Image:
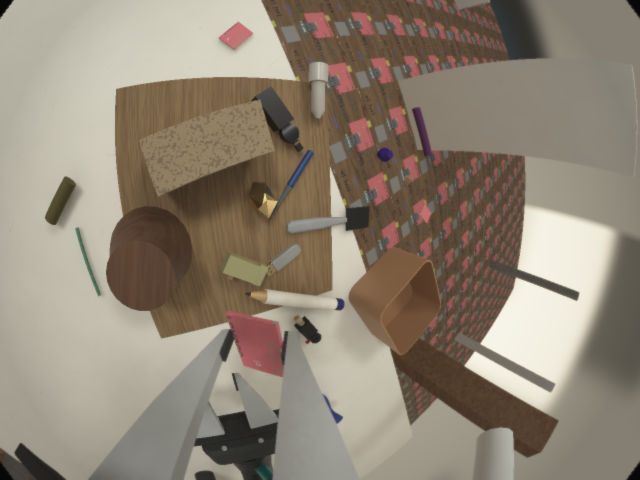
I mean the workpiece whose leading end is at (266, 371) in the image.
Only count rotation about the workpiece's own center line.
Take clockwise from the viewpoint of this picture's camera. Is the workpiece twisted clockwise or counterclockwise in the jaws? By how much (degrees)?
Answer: Clockwise, 20 deg

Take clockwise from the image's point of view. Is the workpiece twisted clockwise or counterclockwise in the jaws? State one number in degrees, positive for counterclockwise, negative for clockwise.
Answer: -20

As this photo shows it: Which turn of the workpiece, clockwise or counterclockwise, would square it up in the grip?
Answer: Counterclockwise
